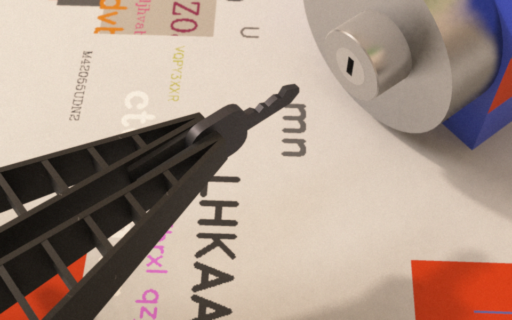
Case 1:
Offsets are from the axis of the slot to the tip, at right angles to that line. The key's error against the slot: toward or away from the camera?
Toward

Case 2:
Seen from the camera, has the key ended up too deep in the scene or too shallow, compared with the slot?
Too shallow

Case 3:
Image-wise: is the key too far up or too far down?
Too far up
